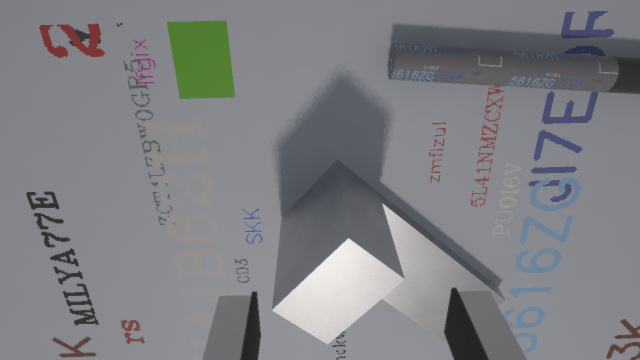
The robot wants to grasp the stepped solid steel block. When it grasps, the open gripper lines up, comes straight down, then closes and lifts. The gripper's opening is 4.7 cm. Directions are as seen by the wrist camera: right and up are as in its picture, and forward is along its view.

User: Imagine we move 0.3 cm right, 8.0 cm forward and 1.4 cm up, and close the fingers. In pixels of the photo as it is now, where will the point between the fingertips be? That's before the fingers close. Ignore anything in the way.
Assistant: (347, 223)

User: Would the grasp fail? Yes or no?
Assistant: Yes

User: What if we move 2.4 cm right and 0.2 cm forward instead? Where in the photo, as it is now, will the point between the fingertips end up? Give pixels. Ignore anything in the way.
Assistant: (445, 309)

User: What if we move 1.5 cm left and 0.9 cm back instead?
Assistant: (293, 323)

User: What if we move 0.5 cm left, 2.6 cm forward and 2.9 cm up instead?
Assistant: (330, 191)

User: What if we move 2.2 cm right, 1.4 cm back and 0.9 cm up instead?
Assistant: (457, 291)

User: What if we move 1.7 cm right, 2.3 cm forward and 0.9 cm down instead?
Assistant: (402, 319)
